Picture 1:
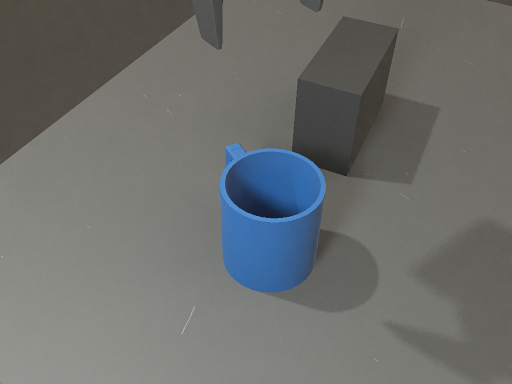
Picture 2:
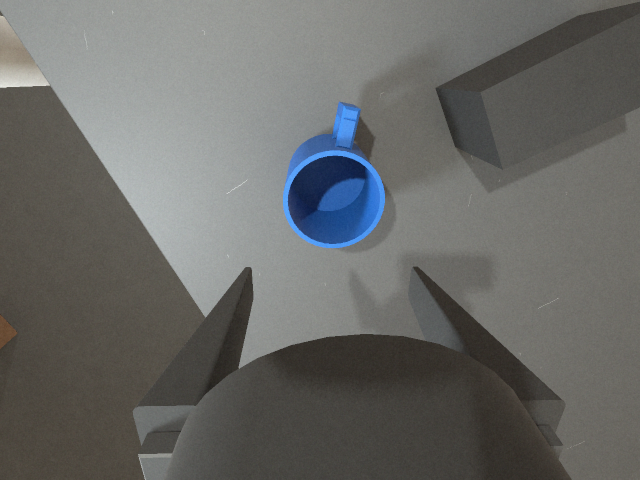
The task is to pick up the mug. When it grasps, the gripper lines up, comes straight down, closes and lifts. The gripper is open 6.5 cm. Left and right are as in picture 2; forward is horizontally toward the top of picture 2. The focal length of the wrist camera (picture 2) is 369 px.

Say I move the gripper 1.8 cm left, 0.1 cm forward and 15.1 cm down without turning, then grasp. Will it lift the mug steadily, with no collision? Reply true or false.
true

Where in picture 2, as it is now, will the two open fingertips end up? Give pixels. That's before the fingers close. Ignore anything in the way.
[255, 182] and [338, 183]

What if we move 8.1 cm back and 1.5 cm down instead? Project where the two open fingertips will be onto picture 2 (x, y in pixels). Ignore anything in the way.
[267, 399] and [387, 397]

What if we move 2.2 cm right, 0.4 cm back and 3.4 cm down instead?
[305, 254] and [433, 254]

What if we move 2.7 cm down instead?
[260, 253] and [395, 253]

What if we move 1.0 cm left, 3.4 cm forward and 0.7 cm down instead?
[221, 197] and [387, 197]
